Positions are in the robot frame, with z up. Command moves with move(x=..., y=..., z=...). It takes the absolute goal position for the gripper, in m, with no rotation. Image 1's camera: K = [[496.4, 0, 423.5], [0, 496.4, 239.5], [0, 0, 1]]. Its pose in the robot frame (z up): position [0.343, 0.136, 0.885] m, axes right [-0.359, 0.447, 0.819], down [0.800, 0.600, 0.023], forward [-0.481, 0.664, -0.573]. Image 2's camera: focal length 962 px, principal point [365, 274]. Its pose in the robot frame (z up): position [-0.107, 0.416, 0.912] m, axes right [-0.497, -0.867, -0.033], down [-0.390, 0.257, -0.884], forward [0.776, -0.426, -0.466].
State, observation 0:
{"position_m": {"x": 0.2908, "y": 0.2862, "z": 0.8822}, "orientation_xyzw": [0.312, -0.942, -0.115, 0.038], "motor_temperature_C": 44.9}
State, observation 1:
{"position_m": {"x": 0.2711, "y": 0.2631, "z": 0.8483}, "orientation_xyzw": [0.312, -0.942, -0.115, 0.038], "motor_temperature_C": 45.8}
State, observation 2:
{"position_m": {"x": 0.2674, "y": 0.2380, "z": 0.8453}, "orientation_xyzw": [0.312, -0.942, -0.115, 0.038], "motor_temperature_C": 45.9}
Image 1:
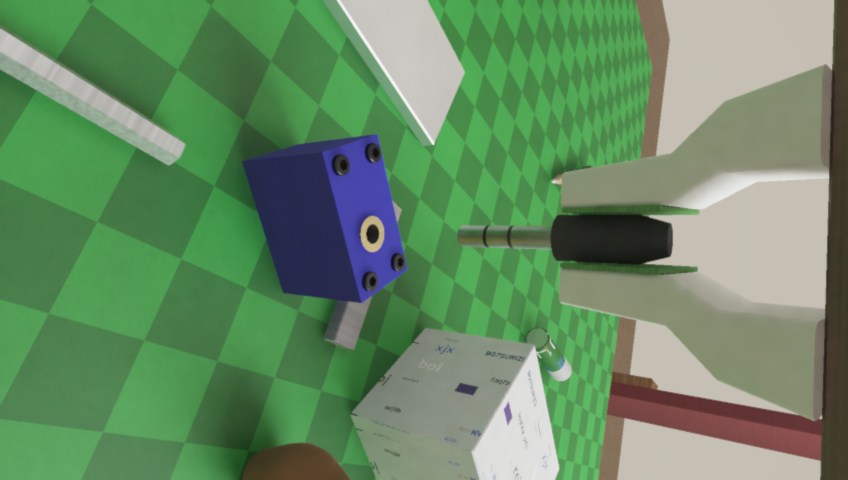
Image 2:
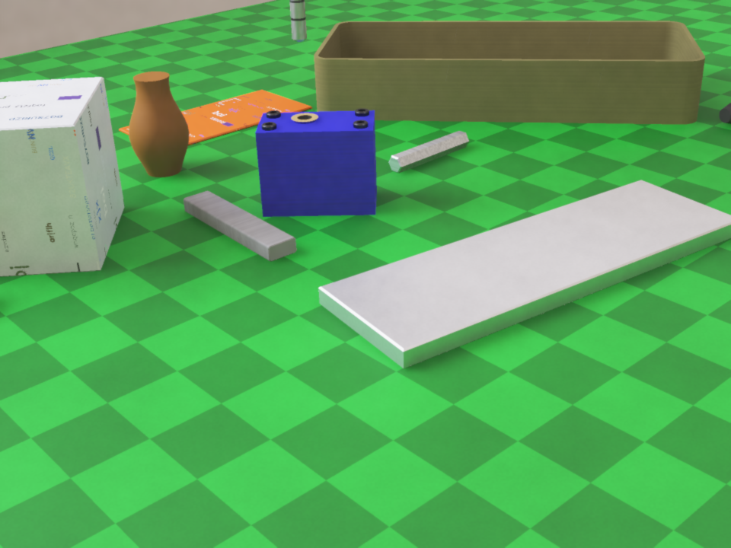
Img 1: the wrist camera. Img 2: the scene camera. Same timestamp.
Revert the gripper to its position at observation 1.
move(x=0.2711, y=0.2631, z=0.8483)
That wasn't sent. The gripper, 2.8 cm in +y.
move(x=0.2674, y=0.2660, z=0.8453)
